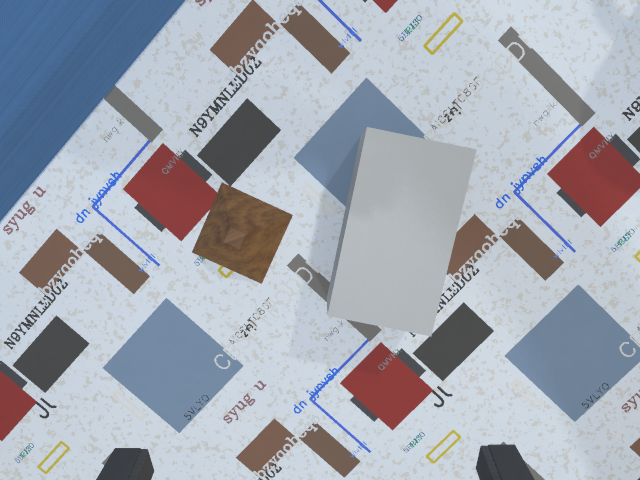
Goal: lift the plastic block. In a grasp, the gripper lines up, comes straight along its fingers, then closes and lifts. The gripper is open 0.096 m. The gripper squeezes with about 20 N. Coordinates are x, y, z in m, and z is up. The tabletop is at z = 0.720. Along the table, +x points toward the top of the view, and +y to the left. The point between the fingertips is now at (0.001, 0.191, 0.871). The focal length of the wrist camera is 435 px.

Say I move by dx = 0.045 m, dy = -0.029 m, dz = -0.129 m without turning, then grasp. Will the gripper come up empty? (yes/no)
no
